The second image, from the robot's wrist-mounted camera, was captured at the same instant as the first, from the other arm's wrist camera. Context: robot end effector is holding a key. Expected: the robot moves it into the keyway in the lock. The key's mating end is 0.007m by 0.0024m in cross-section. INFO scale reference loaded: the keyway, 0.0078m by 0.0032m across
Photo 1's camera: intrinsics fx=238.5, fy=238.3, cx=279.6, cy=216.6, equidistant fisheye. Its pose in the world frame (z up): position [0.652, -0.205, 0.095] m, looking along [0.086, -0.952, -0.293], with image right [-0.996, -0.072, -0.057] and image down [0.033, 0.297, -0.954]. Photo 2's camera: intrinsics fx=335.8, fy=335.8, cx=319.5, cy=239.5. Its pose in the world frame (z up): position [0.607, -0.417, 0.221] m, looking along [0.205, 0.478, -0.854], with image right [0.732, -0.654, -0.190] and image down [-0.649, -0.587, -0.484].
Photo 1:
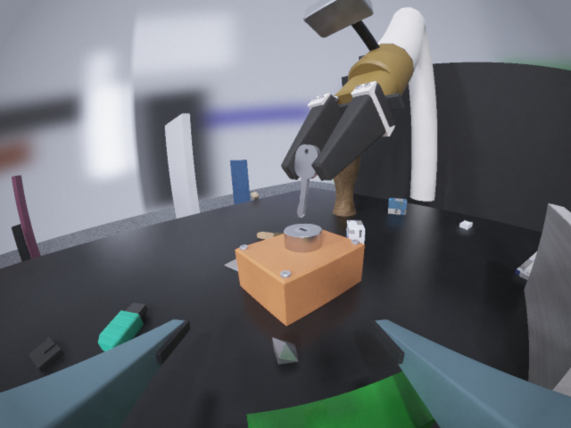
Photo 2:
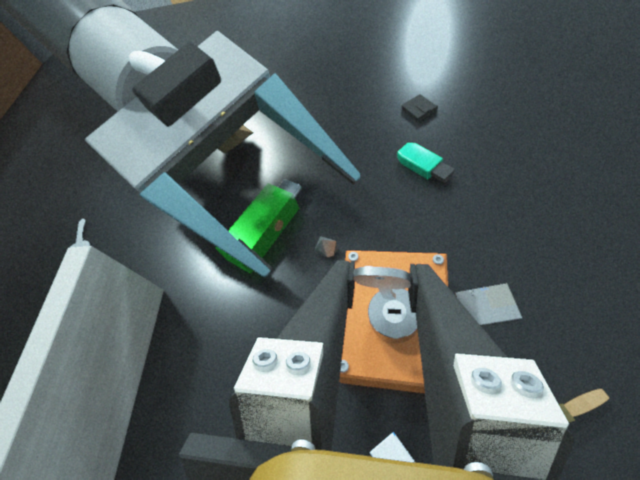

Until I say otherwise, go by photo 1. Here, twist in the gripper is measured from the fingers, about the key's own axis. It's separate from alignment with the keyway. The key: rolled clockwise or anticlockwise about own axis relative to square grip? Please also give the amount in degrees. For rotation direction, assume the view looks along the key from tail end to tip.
3° clockwise
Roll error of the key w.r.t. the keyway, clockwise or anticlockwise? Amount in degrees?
2° clockwise
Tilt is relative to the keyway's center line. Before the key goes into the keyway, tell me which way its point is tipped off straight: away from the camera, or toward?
Toward
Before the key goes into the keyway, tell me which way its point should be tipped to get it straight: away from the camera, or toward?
Away
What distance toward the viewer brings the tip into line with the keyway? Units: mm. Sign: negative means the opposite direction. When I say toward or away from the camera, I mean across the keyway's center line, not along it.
-4
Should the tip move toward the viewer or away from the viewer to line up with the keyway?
Away
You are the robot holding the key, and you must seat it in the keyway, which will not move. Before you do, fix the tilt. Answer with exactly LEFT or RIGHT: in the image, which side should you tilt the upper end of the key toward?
LEFT
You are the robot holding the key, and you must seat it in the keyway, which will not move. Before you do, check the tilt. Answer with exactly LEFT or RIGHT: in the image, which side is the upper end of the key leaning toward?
RIGHT
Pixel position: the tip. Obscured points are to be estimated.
(300, 217)
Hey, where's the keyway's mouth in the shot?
(302, 229)
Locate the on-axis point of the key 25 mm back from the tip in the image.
(304, 183)
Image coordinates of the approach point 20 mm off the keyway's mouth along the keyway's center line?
(302, 204)
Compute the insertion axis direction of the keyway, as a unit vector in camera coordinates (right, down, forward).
[0.06, 0.95, 0.29]
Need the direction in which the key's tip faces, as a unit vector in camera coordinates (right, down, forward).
[-0.10, 0.96, 0.27]
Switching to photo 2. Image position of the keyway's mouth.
(394, 311)
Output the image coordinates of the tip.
(390, 297)
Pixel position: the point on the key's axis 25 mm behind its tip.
(385, 287)
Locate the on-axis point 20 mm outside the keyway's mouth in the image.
(394, 299)
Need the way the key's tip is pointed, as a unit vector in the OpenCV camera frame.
[0.28, 0.36, 0.89]
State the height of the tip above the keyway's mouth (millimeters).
12
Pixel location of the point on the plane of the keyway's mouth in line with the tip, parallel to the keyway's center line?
(390, 304)
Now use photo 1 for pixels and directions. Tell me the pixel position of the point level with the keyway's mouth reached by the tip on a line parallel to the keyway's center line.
(300, 231)
